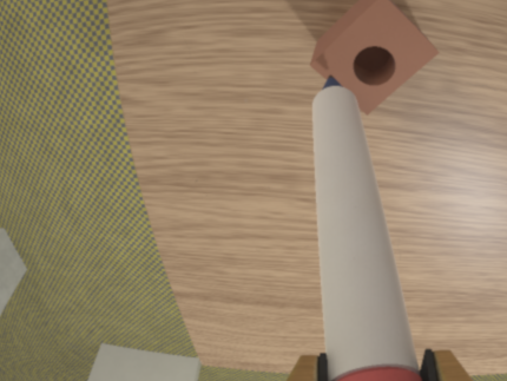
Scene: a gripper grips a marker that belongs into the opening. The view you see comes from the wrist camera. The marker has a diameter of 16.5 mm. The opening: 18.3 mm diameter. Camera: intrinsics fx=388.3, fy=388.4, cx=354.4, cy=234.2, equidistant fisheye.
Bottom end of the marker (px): [330, 76]
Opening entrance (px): [374, 66]
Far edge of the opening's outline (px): [375, 85]
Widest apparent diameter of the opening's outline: 43 px
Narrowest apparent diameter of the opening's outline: 39 px
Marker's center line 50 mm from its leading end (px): [339, 137]
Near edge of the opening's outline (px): [373, 46]
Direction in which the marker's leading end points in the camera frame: [-0.11, -0.72, 0.69]
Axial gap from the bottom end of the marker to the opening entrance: 3 mm
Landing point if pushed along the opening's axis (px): [330, 74]
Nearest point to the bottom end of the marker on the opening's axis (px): [374, 68]
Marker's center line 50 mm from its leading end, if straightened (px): [325, 127]
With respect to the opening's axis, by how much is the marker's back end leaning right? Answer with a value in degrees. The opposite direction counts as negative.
5
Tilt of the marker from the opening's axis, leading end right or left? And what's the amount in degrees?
Left, 5 degrees
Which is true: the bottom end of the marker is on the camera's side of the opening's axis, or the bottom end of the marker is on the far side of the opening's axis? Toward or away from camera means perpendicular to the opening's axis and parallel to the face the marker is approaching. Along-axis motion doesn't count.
Far side
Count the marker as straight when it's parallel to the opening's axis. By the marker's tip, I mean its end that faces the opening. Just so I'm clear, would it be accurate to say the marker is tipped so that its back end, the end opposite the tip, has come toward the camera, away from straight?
No
